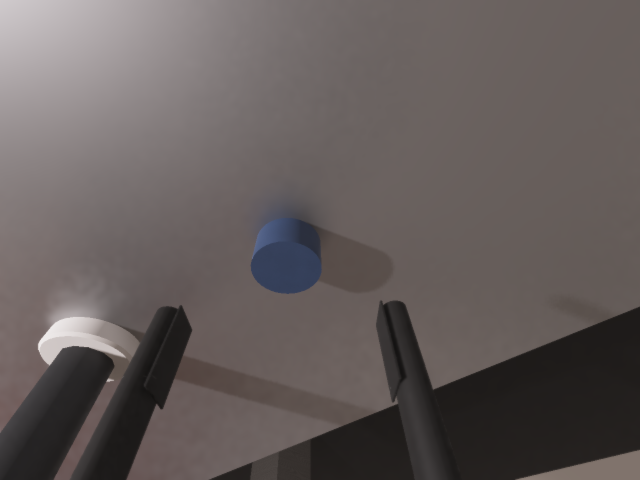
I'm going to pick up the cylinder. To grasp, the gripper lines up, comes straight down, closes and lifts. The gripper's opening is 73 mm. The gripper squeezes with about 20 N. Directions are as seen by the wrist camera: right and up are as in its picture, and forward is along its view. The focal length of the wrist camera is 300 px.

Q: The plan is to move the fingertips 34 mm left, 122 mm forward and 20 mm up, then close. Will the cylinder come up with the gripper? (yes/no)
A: no

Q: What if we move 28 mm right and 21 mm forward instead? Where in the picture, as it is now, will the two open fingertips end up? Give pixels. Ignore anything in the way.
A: (269, 305) and (429, 301)

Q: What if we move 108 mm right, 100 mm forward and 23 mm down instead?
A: (400, 313) and (501, 310)
